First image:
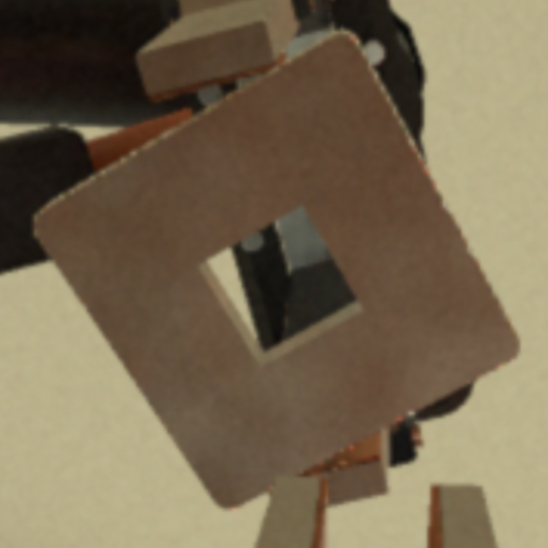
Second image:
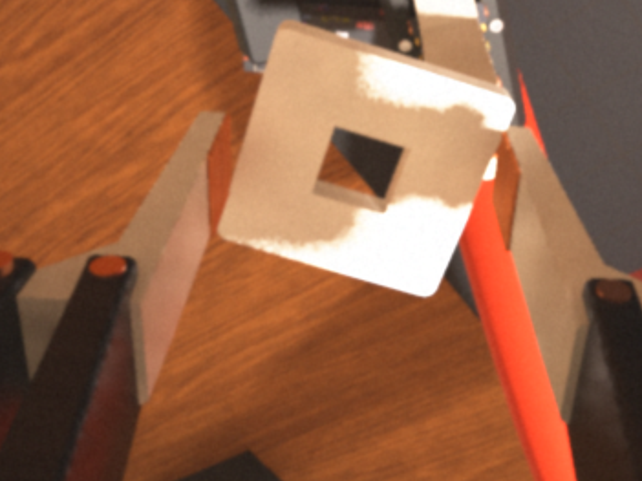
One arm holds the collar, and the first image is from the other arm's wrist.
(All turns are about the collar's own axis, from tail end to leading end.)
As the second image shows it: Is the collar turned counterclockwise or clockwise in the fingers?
clockwise
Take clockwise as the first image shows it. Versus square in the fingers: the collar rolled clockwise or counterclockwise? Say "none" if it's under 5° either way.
counterclockwise
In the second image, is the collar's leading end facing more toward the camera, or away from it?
away
